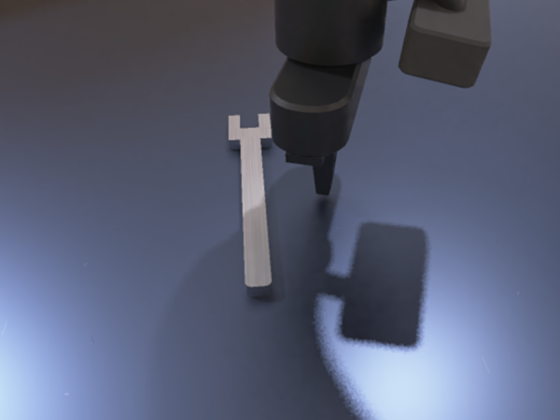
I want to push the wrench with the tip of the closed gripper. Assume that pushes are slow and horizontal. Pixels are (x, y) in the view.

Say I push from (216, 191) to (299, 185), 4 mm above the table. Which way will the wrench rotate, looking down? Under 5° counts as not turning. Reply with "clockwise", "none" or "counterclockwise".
counterclockwise
